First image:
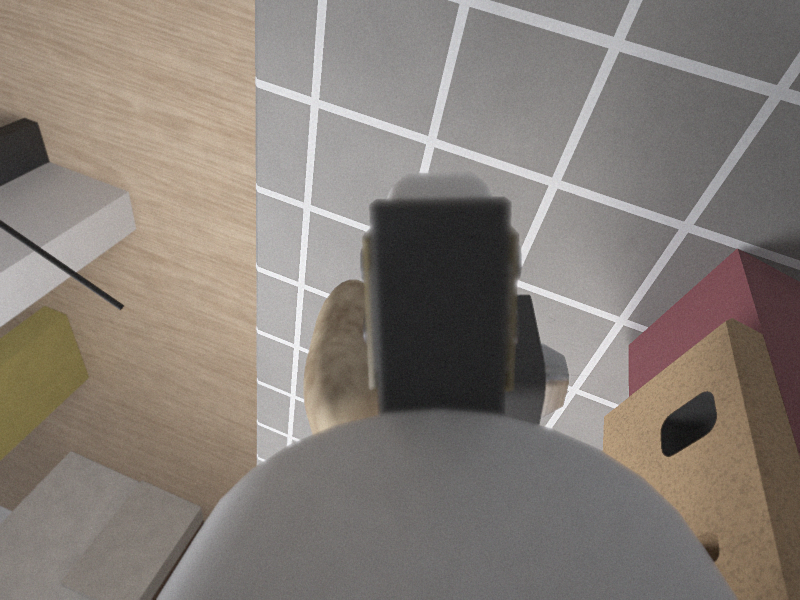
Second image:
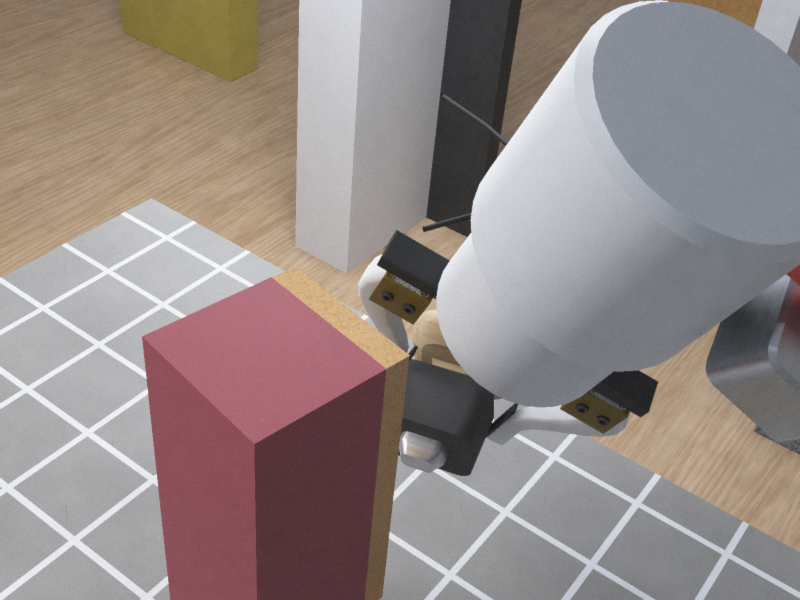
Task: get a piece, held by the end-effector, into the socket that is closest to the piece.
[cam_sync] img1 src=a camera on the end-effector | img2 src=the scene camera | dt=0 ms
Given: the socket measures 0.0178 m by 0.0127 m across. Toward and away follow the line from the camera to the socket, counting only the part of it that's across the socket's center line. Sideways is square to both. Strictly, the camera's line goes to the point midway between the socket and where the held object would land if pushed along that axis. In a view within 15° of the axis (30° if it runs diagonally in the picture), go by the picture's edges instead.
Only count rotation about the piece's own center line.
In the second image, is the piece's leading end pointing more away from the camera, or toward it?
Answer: toward
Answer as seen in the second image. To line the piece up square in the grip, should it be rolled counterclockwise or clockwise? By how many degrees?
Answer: 25° clockwise
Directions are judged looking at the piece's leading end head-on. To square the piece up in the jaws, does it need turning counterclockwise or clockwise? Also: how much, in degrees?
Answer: 25° clockwise
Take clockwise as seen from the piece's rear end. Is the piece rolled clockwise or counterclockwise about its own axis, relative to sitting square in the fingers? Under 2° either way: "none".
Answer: clockwise
